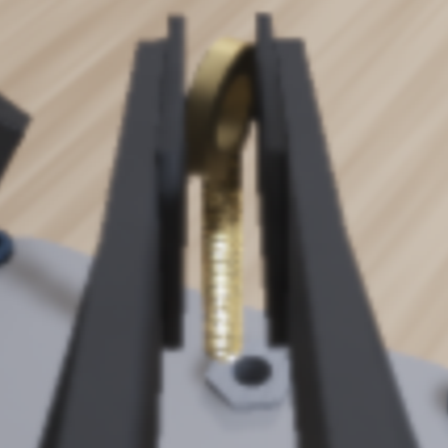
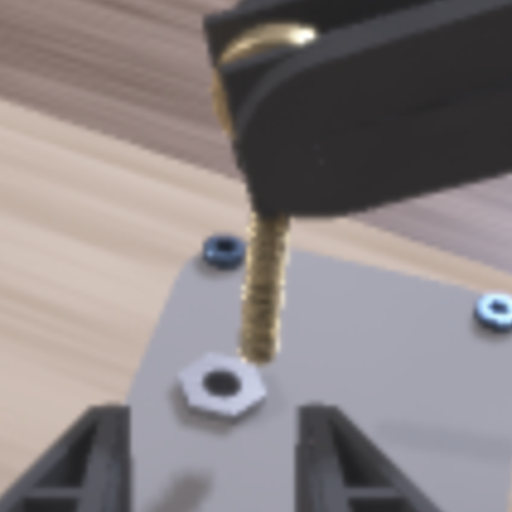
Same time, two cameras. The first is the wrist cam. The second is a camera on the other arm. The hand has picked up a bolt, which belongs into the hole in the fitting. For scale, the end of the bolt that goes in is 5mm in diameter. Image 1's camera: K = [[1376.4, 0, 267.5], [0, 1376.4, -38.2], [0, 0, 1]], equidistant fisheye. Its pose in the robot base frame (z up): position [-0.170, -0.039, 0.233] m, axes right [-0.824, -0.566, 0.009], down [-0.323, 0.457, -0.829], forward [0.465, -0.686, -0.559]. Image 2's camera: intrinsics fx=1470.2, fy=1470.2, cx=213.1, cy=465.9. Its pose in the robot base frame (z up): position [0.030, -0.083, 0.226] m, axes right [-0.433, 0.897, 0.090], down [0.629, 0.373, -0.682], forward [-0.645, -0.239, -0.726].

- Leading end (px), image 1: (222, 348)
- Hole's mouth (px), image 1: (251, 370)
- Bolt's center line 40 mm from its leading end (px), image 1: (221, 95)
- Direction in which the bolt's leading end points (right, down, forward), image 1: [-0.02, 0.85, 0.53]
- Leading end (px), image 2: (256, 354)
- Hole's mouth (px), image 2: (221, 383)
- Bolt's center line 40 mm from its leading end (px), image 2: (284, 80)
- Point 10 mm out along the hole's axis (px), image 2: (229, 327)
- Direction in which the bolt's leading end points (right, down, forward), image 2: [-0.05, 0.69, 0.73]
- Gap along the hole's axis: 8.4 mm
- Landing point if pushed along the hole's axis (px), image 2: (249, 401)
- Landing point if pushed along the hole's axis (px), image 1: (223, 389)
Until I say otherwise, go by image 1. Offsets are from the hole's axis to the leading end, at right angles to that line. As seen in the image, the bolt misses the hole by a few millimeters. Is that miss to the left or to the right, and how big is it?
To the left, 3.7 mm
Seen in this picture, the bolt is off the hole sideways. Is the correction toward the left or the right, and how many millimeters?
Toward the right, 3.7 mm
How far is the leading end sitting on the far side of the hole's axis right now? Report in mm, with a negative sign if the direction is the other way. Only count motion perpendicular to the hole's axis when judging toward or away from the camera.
-3.1
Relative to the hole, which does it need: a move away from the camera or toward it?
away
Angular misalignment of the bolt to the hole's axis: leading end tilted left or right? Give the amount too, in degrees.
Left, 0.6°
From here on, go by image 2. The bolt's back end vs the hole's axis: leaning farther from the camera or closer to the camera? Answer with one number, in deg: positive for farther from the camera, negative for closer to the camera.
-0.1
